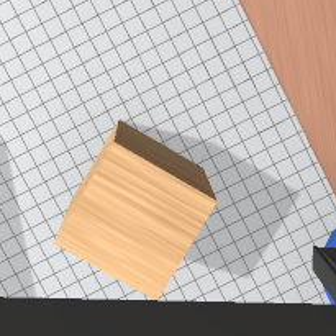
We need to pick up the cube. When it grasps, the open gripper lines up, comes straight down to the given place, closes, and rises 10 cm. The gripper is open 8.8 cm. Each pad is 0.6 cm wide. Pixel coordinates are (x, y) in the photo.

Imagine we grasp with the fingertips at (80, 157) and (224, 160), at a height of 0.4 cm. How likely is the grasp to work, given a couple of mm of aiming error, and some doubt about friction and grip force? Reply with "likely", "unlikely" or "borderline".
borderline
